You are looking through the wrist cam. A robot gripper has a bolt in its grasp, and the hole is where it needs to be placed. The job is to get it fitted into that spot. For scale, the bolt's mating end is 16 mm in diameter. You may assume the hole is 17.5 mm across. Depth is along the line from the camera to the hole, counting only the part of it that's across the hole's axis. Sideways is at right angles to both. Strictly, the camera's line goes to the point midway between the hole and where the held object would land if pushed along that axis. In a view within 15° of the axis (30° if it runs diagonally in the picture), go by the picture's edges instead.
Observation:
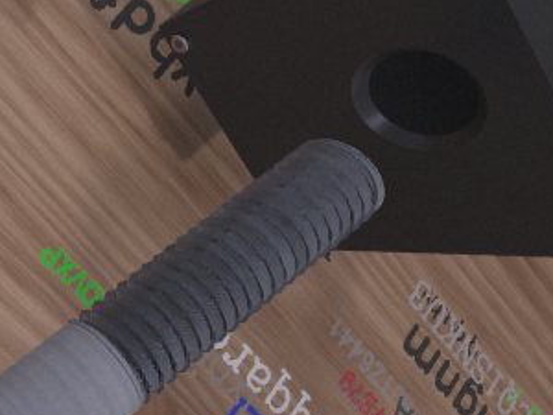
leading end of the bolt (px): x=338, y=177
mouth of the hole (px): x=413, y=101
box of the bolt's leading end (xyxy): [298, 140, 383, 214]
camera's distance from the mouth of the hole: 14.0 cm
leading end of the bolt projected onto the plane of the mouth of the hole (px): x=415, y=101
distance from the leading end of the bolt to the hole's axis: 0.3 mm
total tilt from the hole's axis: 5 degrees
